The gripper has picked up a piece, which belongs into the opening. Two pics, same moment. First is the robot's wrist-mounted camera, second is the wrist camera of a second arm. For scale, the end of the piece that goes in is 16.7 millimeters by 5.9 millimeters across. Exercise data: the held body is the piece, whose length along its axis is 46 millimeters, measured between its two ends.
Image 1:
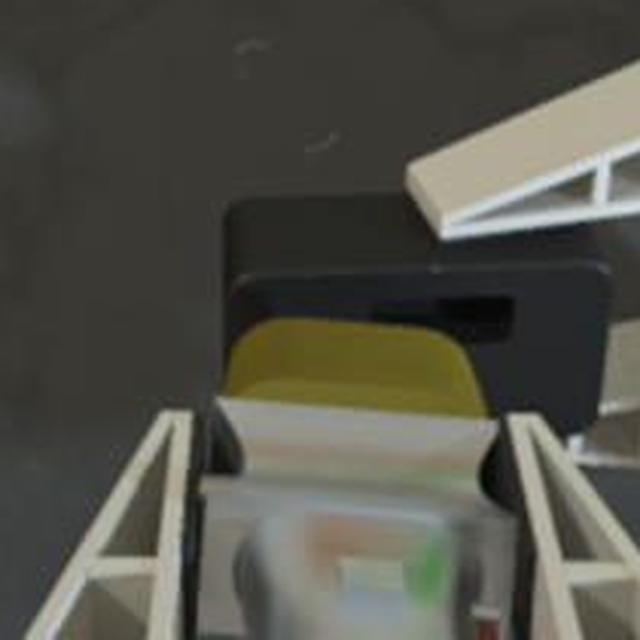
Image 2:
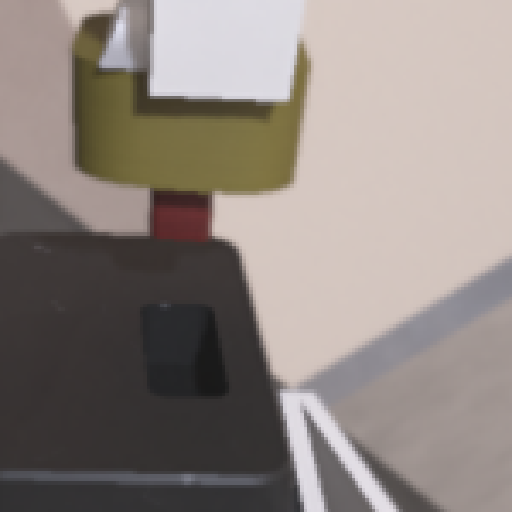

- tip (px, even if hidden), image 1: [344, 364]
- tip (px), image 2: [180, 213]
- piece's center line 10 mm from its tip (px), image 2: [185, 114]

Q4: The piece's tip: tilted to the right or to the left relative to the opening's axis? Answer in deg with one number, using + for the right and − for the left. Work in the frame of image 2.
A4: -2

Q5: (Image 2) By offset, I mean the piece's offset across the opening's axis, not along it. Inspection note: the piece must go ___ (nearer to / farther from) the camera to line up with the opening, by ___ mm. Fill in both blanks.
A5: Nearer to, 13 mm
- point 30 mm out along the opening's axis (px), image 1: [497, 515]
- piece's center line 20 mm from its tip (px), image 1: [352, 493]

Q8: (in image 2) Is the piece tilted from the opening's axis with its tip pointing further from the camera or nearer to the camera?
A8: nearer
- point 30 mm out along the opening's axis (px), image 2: [191, 29]
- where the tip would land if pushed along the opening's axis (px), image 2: [177, 286]
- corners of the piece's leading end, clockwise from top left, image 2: [153, 187], [207, 192], [209, 242], [149, 237]
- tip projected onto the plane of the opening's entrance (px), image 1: [337, 321]

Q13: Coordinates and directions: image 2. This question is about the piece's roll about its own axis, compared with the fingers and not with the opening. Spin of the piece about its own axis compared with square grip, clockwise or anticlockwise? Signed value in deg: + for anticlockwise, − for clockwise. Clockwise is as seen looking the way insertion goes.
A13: -5
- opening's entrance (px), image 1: [441, 321]
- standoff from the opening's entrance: 8 mm

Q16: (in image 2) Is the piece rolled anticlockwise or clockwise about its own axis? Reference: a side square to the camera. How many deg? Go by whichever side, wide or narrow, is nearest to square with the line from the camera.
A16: 1° anticlockwise
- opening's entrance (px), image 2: [182, 347]

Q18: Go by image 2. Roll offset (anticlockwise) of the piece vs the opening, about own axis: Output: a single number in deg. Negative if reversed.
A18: -4

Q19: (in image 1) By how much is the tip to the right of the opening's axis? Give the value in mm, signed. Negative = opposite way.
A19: -12
